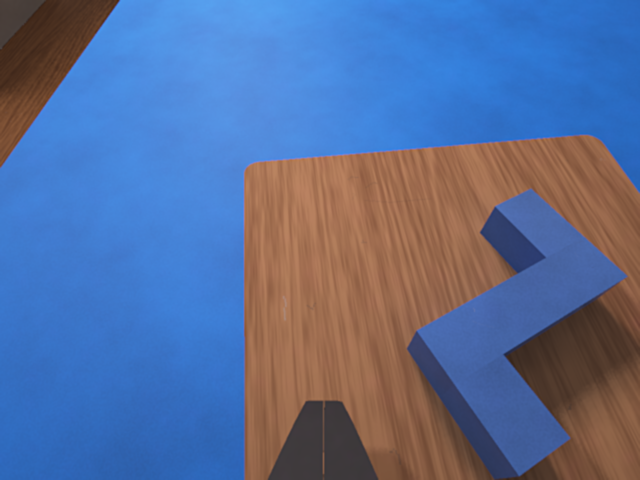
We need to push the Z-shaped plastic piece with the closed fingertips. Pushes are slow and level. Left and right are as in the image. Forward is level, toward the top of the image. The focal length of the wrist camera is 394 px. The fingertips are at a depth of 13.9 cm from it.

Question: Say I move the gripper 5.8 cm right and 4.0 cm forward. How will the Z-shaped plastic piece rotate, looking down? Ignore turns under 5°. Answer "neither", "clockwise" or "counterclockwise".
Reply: clockwise

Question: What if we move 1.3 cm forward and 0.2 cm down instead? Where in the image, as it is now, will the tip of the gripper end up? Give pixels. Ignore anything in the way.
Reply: [323, 369]

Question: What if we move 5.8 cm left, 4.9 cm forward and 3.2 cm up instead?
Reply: [160, 239]

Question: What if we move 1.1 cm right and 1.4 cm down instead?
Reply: [353, 412]

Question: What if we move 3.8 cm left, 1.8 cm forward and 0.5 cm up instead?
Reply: [219, 351]

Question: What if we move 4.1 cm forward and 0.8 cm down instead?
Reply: [323, 306]
